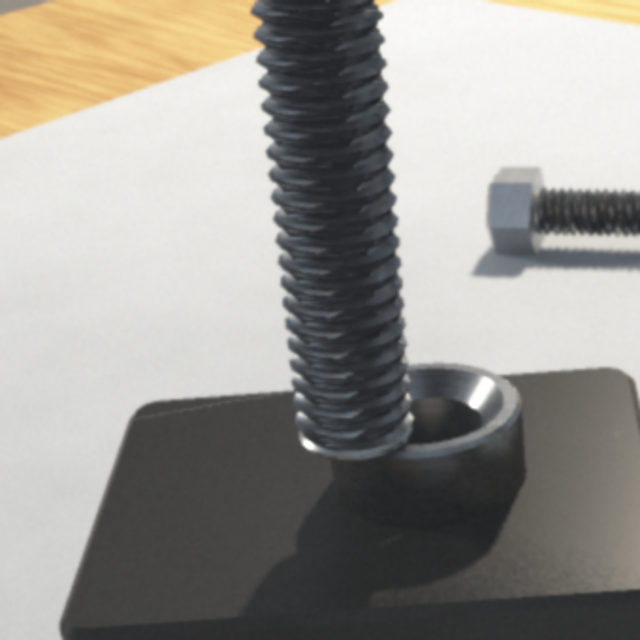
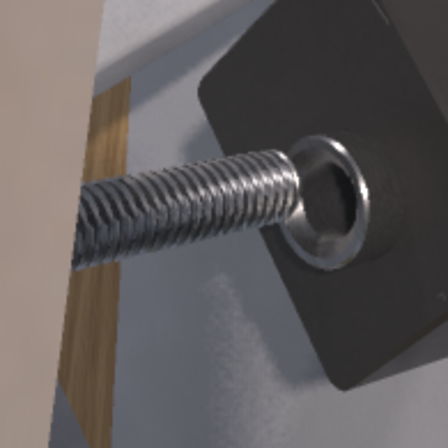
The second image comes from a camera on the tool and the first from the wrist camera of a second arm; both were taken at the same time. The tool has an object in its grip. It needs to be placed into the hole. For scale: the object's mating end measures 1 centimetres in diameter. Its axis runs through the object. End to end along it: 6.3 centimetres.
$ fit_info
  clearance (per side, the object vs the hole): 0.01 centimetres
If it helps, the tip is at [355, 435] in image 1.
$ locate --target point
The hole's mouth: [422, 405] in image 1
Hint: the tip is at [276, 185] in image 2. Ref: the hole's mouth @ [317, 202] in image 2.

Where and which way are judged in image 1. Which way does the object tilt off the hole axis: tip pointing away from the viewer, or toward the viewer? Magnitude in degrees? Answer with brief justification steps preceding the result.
If it were straight, the object would be seen about 62° from end-on
It's seen about 62° from end-on
Its rear end leans 62 - 62 = 0°
Final answer: 0°

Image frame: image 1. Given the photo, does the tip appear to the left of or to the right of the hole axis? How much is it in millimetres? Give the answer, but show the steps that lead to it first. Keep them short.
Tip at [355, 435], hole at [422, 405]
Gap along the axis ≈ 0.3 mm
Pushed straight in, it lands at [356, 438]
Its miss has a component of 69.9 px to the left
Scale that way ≈ 11.59 px/mm
Offset = 69.9 / 11.59 = 6.0 mm
Final answer: Left, 6.0 mm

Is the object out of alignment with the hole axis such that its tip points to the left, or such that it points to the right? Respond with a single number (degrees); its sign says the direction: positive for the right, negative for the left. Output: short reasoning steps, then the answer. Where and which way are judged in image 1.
Tip at [355, 435]
30 mm back along its center line: [323, 85]
If it were straight, that would be at [311, 88]
The difference has a component of 12.8 px to the right
At about 13.25 px/mm, that's 12.8 / 13.25 = 1.0 mm
Its rear end leans asin(1.0 / 30) = 2° that way, so its tip points to the left
Final answer: -2

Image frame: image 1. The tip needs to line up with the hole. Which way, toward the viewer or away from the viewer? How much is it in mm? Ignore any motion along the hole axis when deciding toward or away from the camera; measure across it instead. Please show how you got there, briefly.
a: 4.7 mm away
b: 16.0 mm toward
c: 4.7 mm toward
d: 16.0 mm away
Image 1: tip at [355, 435], hole at [422, 405]
Image 2: tip at [276, 185], hole at [317, 202]
Let g be the gap along the axis, d the offset away from image 1's camera, and s the offset to the right in image 1
s ≈ -6.0 mm
In image 1 it looks -2.0 mm out along the axis: 0.89 g + 0.46 d + 0.01 s = -2.0
In image 2 it looks 5.0 mm out along the axis: 0.73 g - 0.62 d - 0.31 s = 5.0
Solving: g = 0.3 mm, d = -4.7 mm
Final answer: a
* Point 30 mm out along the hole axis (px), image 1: [387, 66]
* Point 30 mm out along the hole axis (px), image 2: [130, 239]
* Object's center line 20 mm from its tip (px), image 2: [160, 209]
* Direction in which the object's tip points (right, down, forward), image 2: [0.69, -0.05, 0.72]
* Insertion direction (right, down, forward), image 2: [0.72, -0.04, 0.70]
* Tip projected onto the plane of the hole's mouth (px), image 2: [278, 184]
